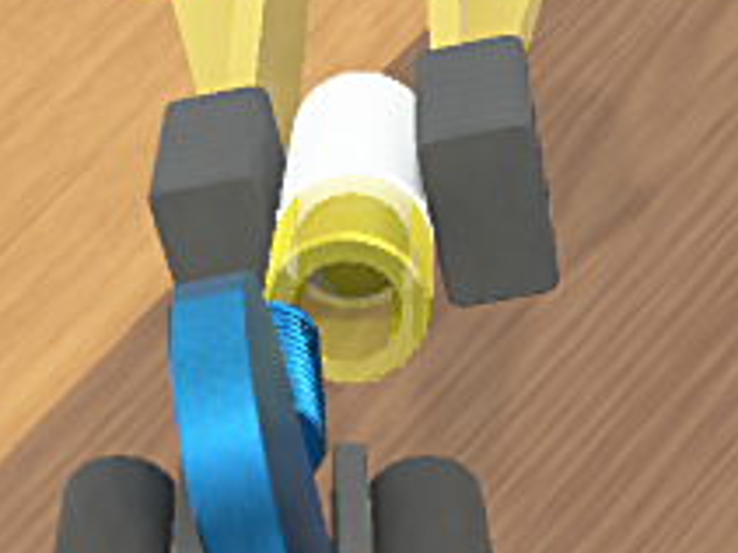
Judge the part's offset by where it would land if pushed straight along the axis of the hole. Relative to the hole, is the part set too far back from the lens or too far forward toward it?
Too far back from the lens, 2 mm.
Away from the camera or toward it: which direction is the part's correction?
Toward the camera.
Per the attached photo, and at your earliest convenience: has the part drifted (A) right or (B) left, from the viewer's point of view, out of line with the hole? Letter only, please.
B
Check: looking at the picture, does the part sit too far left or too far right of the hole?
Too far left
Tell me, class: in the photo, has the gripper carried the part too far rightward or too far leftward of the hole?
It has carried it too far leftward.
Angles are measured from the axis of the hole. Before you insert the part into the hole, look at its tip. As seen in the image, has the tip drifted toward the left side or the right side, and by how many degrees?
The left side, 4 degrees
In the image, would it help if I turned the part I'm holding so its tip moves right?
Yes
